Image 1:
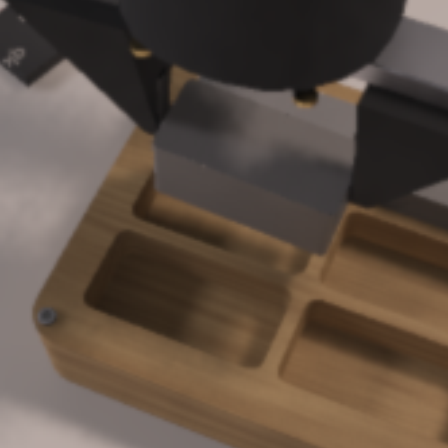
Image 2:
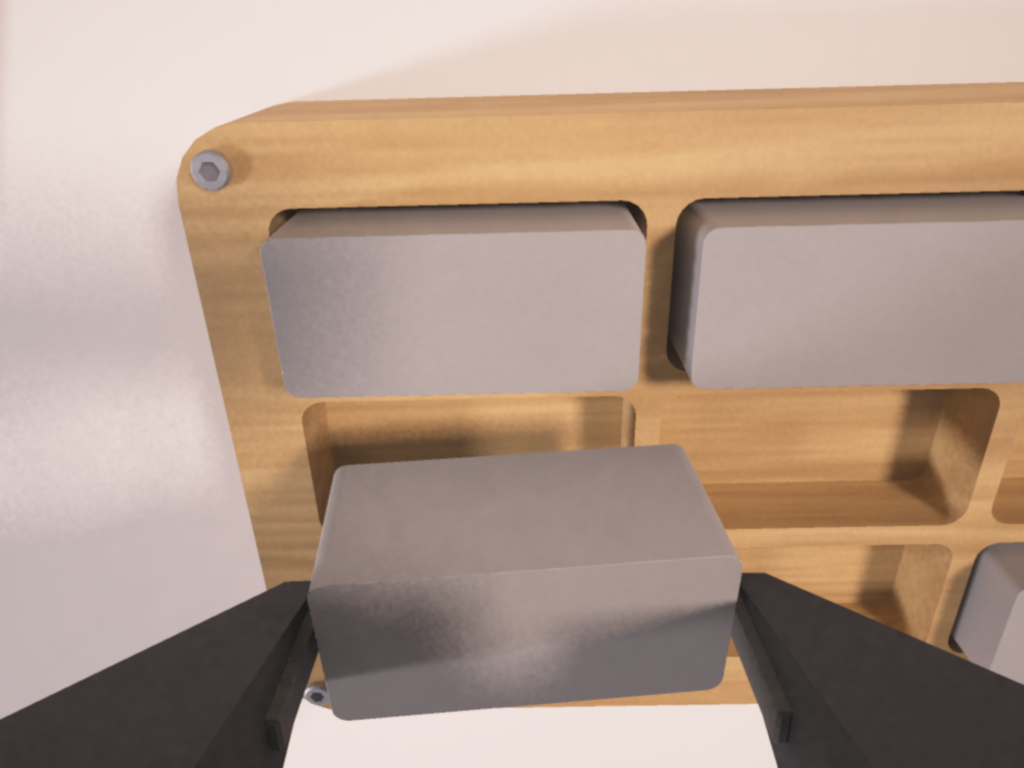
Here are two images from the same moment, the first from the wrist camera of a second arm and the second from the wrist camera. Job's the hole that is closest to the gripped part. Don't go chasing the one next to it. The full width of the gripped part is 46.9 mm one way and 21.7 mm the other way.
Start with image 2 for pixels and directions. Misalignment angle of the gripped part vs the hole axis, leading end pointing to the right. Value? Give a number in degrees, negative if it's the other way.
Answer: -5
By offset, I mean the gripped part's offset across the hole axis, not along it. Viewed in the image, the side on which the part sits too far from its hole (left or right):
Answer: Right
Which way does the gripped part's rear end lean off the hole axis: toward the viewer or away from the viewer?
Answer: Away
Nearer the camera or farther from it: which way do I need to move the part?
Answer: Farther from it.
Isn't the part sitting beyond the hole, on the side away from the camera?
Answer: No
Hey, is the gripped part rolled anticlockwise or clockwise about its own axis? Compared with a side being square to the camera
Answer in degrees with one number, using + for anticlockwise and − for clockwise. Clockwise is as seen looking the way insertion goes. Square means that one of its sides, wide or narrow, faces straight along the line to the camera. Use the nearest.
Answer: -5
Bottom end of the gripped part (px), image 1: [254, 188]
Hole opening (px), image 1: [231, 208]
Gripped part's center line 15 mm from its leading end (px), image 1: [257, 158]
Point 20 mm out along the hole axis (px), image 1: [229, 166]
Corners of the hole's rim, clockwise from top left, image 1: [166, 145], [335, 203], [301, 278], [127, 215]
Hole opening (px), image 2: [471, 470]
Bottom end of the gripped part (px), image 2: [513, 518]
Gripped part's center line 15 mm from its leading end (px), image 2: [524, 598]
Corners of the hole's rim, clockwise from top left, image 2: [298, 402], [637, 395], [629, 531], [322, 537]
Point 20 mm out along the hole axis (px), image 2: [463, 554]
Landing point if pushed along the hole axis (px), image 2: [513, 467]
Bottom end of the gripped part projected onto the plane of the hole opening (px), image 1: [254, 215]
